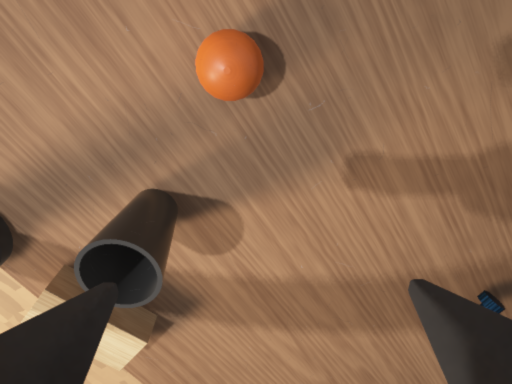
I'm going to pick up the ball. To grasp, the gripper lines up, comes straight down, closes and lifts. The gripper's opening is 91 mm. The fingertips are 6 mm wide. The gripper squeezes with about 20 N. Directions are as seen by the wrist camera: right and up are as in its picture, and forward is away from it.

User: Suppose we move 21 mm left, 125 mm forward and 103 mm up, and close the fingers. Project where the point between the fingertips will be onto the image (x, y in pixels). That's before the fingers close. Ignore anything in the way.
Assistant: (227, 84)

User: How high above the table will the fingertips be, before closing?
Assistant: 39 mm

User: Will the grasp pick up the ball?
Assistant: No.
